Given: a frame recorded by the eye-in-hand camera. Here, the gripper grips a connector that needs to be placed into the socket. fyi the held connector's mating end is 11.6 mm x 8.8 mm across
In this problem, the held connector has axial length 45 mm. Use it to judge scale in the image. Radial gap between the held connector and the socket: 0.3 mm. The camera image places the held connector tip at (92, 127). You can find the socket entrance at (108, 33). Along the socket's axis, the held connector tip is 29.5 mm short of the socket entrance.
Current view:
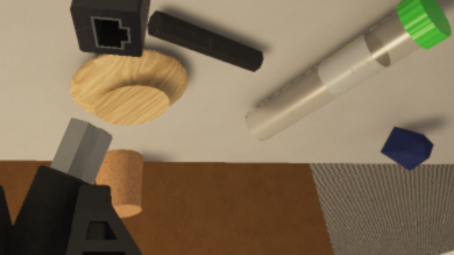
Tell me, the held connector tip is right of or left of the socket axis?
Right
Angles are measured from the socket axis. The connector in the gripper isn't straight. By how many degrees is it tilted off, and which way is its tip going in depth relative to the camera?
19°, tip toward the camera
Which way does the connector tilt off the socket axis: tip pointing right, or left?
Right
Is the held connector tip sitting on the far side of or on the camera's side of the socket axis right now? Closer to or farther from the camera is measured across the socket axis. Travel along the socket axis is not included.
Far side
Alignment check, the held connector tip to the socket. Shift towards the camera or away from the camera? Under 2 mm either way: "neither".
Towards
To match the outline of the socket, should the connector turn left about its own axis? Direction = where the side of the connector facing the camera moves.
No
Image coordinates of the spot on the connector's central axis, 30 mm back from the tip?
(49, 228)
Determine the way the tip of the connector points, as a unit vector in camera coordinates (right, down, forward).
[0.38, -0.92, 0.10]
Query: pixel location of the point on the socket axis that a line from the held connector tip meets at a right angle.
(91, 121)
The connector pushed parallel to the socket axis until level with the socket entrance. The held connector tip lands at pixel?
(109, 40)
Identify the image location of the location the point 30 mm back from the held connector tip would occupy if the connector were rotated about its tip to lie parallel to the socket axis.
(73, 231)
